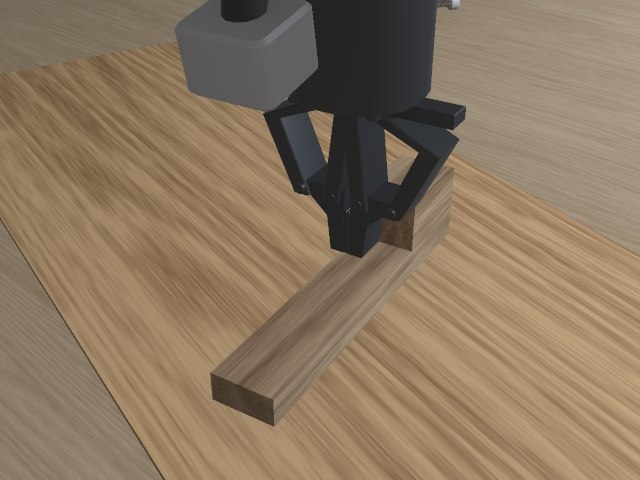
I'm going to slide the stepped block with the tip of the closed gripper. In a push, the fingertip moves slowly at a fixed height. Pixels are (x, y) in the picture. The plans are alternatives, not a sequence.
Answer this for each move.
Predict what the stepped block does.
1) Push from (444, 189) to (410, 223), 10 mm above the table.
It slides along with almost no turn.
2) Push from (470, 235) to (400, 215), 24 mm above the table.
It slides, and turns counterclockwise by about 15° (seen from above).
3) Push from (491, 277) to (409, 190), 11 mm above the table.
It slides, and turns counterclockwise by about 25° (seen from above).
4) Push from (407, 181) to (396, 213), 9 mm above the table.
It slides along with almost no turn.
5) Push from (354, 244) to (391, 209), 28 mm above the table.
It slides along with almost no turn.
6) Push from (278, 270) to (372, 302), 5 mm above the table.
It slides, and turns counterclockwise by about 30° (seen from above).
